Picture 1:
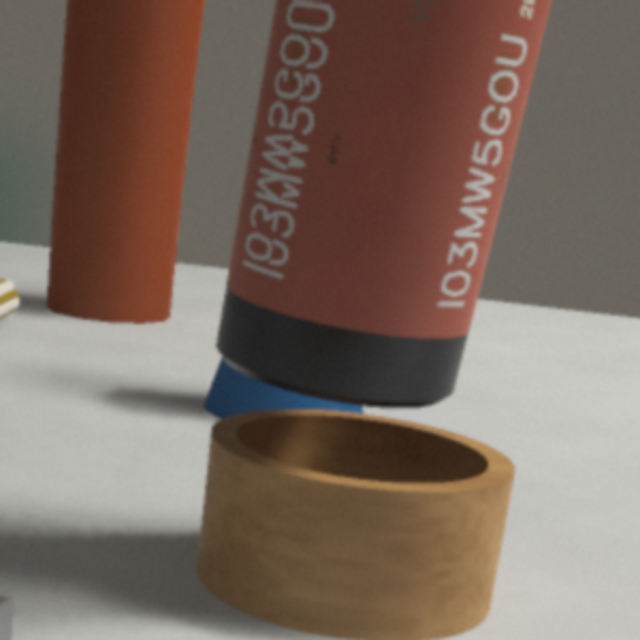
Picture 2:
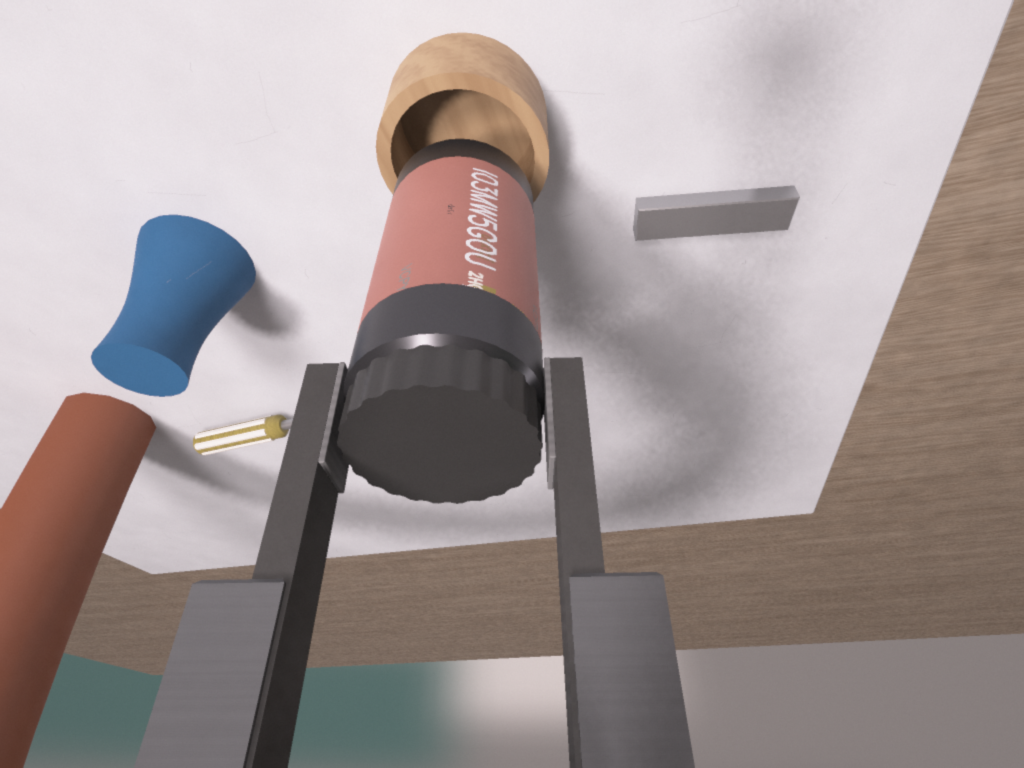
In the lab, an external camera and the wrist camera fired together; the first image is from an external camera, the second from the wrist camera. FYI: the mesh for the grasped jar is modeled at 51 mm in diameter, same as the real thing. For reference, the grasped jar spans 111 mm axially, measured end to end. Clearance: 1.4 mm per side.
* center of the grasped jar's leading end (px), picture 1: (332, 373)
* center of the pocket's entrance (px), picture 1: (361, 446)
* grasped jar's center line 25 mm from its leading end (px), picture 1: (357, 256)
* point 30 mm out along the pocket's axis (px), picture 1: (381, 305)
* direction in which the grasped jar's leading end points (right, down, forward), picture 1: [-0.16, 0.92, 0.35]
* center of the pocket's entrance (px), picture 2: (463, 162)
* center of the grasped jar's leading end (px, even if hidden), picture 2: (464, 204)
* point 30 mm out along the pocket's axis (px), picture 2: (457, 211)
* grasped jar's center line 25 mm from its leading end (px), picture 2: (460, 243)
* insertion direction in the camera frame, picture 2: [0.01, -0.80, 0.60]
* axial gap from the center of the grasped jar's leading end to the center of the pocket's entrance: 14.4 mm
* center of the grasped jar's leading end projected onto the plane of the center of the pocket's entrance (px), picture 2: (466, 181)
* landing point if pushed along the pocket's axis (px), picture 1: (323, 439)
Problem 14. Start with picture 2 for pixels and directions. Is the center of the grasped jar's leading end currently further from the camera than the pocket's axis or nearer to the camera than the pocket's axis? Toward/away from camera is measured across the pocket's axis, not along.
further
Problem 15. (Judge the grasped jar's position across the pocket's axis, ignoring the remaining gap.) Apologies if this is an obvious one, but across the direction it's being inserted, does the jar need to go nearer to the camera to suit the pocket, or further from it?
nearer
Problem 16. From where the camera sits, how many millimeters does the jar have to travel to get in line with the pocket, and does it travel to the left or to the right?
2.1 mm, to the left
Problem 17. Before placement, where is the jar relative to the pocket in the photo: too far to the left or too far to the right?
It's too far to the right.
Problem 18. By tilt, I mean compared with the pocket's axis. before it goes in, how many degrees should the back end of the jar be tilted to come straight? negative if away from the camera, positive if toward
-5°
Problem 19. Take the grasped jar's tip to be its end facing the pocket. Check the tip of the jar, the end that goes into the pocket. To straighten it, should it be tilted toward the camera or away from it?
Toward the camera
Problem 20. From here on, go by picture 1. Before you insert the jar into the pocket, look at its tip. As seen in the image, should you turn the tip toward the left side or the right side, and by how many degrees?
The right side, 4 degrees
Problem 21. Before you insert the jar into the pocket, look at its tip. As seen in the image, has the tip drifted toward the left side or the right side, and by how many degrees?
The left side, 4 degrees
